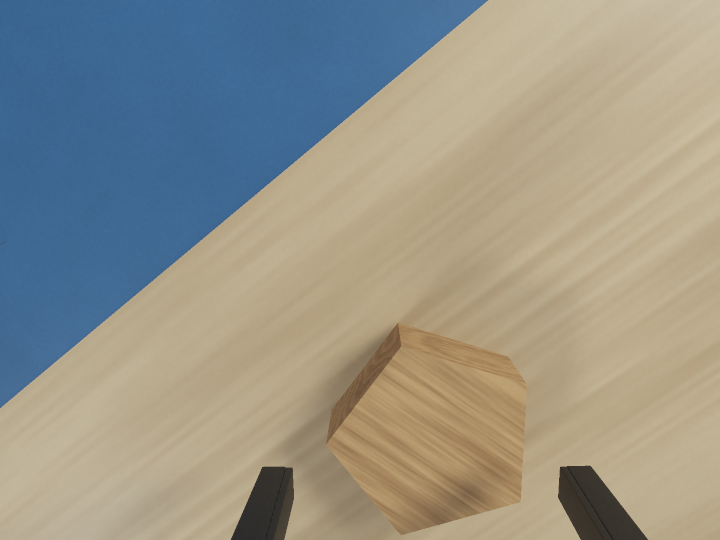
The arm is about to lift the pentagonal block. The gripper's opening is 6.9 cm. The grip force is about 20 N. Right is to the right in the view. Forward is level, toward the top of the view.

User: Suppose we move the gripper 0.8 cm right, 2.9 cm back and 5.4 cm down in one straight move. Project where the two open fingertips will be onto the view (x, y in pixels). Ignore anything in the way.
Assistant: (337, 467) and (523, 466)

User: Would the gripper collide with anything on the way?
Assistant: Yes

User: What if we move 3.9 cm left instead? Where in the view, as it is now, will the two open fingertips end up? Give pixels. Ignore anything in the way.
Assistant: (146, 480) and (406, 479)

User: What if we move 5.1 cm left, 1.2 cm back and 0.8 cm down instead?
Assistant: (121, 500) and (364, 500)

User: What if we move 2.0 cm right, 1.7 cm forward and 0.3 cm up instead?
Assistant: (370, 430) and (651, 429)
